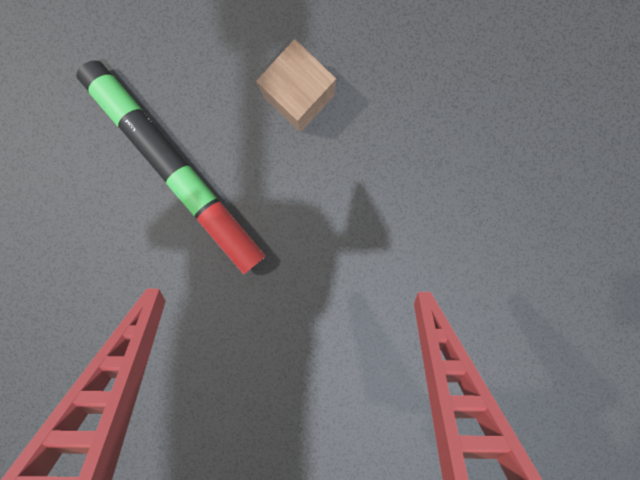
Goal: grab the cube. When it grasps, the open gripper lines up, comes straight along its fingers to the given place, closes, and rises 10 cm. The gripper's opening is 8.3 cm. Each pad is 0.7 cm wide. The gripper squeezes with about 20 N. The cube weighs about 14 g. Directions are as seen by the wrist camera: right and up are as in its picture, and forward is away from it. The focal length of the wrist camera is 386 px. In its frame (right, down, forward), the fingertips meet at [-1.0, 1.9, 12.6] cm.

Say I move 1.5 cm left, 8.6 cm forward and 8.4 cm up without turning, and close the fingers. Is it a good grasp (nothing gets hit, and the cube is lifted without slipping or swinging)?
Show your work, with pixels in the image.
Open fingertips: [198, 120] and [348, 122]
Their height above the table: 1.0 cm
Way in: clear.
The fingers overlap it by 0.8 cm from their tips.
They meet a corner or a slope.
That's too steep for friction to hold.
Answer: No
